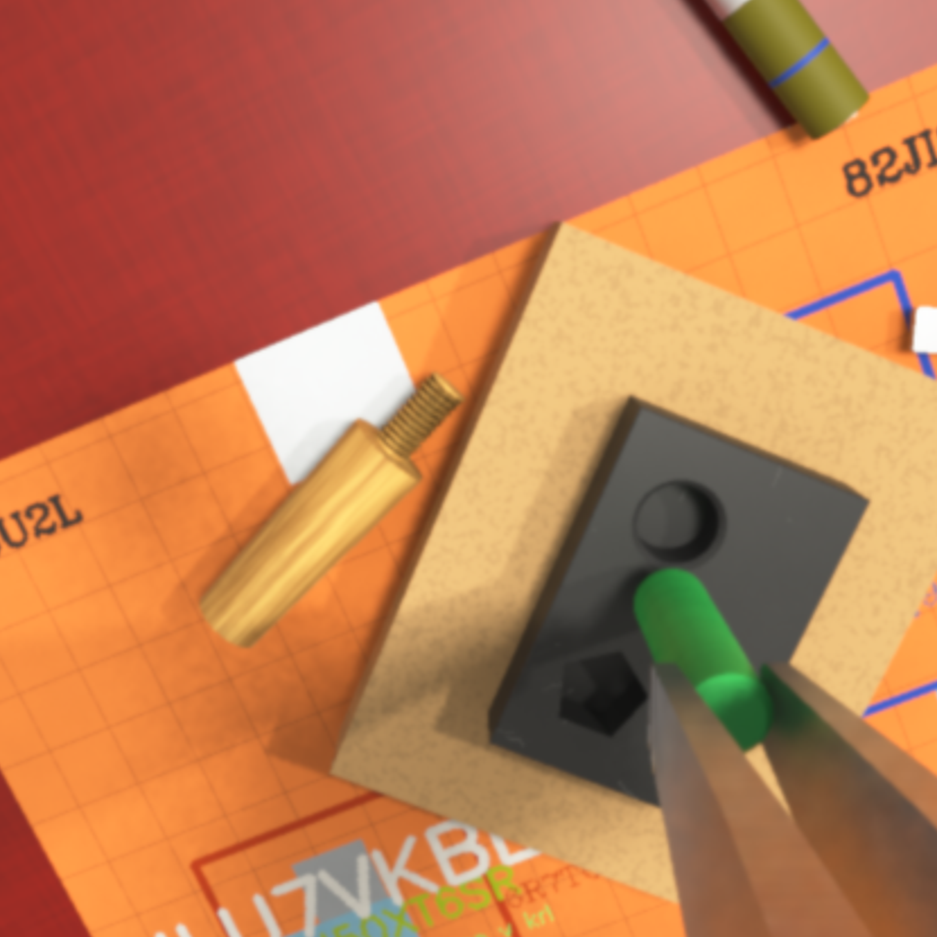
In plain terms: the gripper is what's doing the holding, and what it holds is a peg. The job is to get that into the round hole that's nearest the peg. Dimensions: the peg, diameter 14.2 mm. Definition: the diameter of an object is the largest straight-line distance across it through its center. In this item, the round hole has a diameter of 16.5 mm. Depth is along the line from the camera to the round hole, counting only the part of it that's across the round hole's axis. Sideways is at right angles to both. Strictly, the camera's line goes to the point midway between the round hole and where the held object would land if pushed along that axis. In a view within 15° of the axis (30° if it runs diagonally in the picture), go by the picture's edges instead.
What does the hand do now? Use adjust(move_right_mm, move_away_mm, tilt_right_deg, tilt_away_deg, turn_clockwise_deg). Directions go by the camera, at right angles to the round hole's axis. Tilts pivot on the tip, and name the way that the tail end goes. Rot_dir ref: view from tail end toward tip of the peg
adjust(9.3, -9.6, 1, -2, 0)
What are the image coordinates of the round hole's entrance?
(679, 526)
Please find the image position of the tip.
(669, 600)
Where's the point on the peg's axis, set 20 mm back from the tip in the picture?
(690, 642)
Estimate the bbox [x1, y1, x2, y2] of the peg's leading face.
[640, 573, 697, 627]
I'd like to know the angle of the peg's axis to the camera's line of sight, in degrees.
24°
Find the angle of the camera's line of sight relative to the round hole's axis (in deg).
19°
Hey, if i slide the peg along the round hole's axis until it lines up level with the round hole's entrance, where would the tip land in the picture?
(662, 588)
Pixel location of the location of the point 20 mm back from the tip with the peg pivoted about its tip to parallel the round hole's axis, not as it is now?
(689, 638)
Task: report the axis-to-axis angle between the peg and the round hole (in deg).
2°
